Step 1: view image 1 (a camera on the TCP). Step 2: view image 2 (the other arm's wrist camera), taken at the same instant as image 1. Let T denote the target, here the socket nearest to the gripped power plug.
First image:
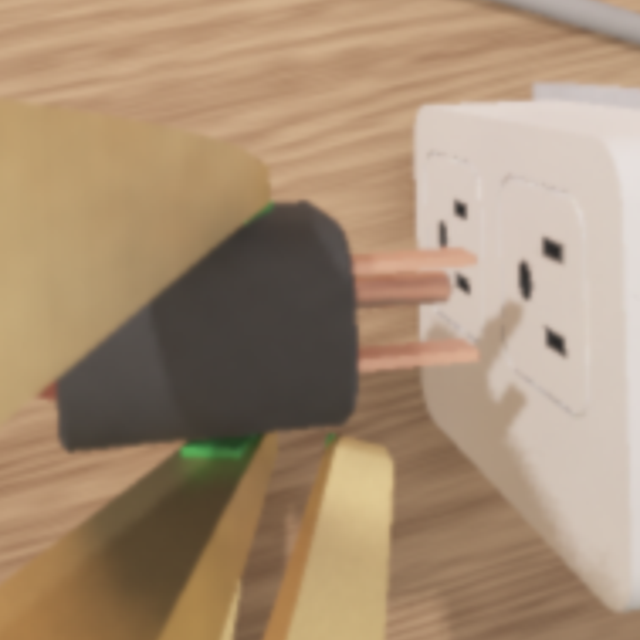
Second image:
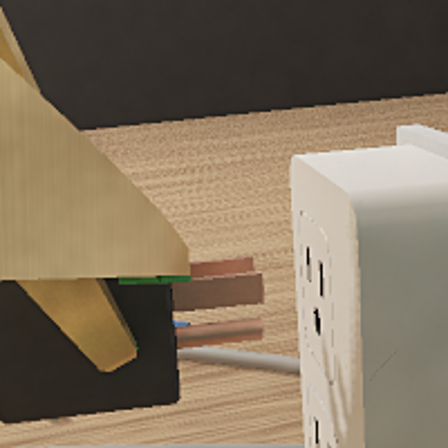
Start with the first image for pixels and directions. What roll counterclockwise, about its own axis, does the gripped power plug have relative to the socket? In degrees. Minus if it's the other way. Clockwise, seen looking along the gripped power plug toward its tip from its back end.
0
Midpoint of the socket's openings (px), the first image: (539, 288)
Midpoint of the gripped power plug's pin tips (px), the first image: (460, 294)
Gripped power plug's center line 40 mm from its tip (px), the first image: (173, 317)
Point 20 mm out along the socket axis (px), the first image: (404, 299)
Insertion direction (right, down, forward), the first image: [0.98, -0.03, 0.21]
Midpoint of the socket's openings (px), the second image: (316, 294)
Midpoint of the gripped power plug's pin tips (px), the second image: (260, 301)
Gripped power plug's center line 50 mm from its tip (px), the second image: (17, 328)
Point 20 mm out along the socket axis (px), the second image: (221, 305)
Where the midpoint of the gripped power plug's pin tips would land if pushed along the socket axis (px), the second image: (316, 295)
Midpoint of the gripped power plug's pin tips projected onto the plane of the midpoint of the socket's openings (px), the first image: (539, 288)
